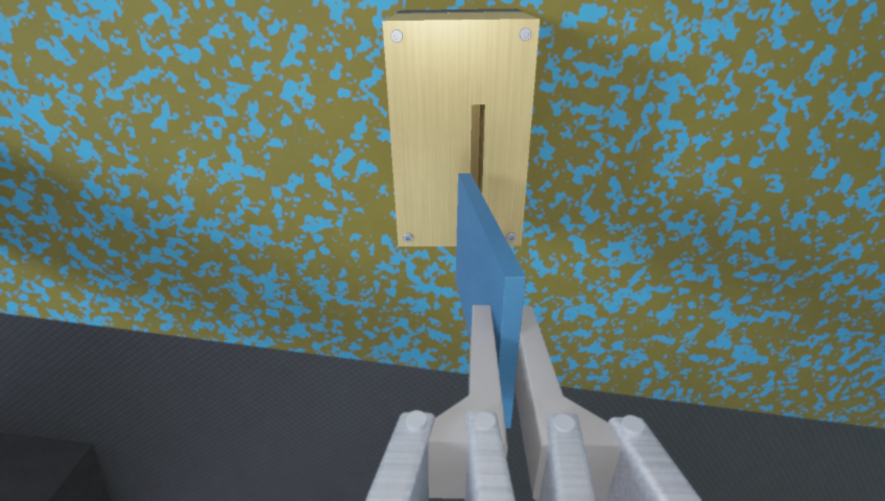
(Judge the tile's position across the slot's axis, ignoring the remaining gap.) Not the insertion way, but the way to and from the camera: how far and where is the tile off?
26.7 mm too far from the camera
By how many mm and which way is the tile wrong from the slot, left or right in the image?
9.2 mm left
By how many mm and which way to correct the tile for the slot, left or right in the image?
9.2 mm right
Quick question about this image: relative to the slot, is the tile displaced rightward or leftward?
It's displaced leftward.
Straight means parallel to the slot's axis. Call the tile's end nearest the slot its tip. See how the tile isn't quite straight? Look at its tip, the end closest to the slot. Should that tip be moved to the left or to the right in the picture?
Right
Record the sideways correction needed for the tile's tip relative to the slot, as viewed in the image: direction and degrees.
Right, 7°
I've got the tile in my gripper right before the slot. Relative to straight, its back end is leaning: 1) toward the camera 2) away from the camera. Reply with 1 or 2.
1
